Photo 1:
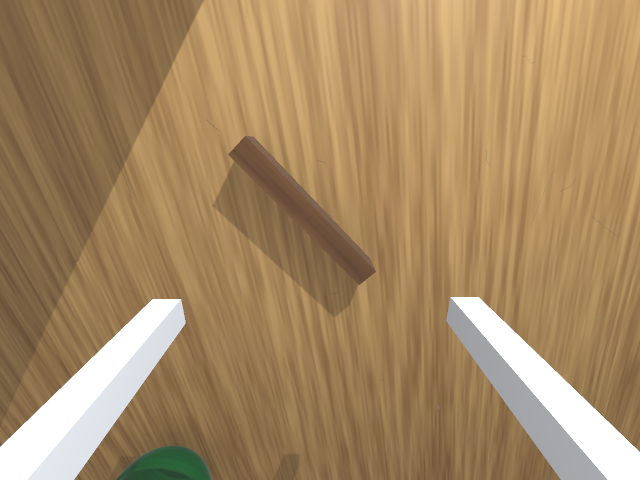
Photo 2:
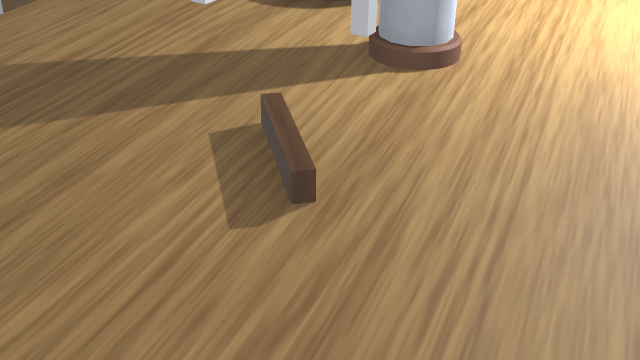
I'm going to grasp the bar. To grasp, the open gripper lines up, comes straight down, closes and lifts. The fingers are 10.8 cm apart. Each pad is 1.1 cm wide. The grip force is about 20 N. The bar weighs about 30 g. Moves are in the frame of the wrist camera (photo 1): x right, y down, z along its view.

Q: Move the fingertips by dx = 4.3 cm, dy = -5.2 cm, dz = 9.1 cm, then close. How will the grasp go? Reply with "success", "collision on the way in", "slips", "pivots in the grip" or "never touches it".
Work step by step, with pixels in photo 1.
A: Open fingertips: [302, 208] and [448, 208]
Their height above the table: 0.7 cm
Way in: a finger hits the bar at [301, 221].
Answer: collision on the way in
